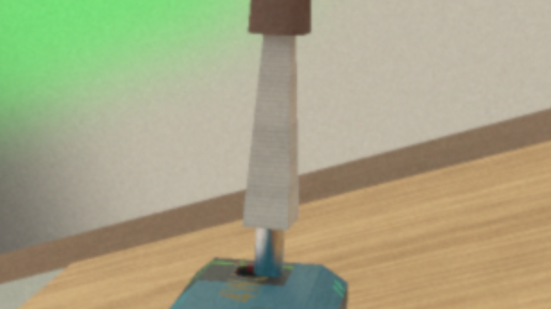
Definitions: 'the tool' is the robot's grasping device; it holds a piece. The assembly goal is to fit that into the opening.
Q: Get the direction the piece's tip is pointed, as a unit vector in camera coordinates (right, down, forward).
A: [-0.04, 0.99, 0.13]
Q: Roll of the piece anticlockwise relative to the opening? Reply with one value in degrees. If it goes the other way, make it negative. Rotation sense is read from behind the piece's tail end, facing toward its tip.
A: -1
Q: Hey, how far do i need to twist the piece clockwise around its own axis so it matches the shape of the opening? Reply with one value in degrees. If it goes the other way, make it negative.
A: -1
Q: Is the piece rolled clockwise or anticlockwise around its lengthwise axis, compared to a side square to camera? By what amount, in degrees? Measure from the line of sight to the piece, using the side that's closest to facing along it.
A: Clockwise, 9°
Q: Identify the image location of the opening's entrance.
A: (251, 271)
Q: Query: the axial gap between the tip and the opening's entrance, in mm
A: 0 mm
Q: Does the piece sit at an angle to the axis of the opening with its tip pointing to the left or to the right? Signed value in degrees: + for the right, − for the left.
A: -1
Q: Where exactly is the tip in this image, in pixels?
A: (268, 272)
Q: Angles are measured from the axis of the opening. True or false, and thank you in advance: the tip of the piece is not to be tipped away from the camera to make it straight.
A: False
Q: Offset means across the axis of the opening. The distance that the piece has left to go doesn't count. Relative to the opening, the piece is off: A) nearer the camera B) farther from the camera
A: A
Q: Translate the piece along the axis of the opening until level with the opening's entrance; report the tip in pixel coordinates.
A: (268, 275)
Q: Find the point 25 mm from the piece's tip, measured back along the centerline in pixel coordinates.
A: (281, 6)
